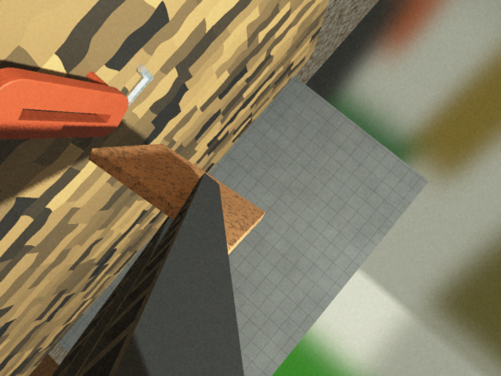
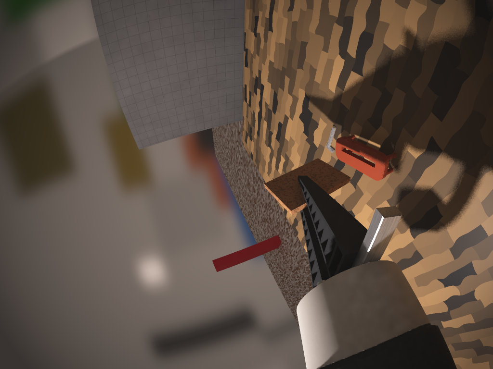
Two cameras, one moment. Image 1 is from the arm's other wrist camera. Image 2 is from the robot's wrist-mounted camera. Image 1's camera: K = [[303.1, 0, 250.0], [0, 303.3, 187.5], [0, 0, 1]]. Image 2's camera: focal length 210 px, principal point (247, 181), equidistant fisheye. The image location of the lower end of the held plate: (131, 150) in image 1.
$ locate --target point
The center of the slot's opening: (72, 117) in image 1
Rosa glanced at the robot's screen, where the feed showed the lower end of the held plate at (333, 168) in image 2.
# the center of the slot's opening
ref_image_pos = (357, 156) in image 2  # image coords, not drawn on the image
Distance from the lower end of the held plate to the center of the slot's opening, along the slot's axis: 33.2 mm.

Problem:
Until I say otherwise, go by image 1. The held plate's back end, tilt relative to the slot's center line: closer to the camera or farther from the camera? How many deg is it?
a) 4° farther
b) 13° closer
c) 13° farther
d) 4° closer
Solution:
d

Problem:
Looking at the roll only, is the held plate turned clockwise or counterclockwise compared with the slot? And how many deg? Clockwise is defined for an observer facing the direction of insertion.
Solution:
0°

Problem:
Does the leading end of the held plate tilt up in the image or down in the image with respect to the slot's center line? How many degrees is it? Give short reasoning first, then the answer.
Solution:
Leading end at (131, 150)
50 mm back along its center line: (217, 209)
If it were straight, that would be at (210, 220)
The difference has a component of 12.5 px up in the image
At about 2.26 px/mm, that's 12.5 / 2.26 = 5.5 mm
Its back end leans asin(5.5 / 50) = 6° that way, so its leading end points down in the image
=> 6° down

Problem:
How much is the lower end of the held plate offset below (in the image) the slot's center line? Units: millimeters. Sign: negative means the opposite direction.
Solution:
-6.8
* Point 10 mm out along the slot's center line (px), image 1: (86, 130)
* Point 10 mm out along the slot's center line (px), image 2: (351, 158)
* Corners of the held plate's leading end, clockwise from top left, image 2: (318, 158), (350, 177), (350, 181), (318, 162)
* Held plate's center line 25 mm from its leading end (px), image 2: (314, 179)
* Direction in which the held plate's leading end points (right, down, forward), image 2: [0.89, -0.41, 0.19]
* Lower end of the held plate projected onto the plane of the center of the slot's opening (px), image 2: (355, 160)
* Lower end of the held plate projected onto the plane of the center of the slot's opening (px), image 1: (81, 106)
